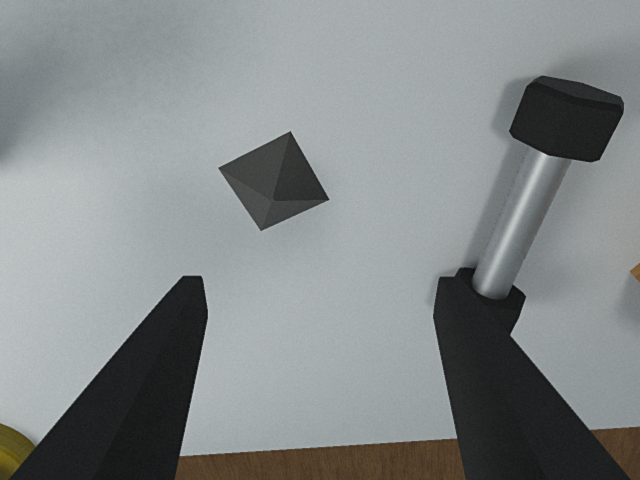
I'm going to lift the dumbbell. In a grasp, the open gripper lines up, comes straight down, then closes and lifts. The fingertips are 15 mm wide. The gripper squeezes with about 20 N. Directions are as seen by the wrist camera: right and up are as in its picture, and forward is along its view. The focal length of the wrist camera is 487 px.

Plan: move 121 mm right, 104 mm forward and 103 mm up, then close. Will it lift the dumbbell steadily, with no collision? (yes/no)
no
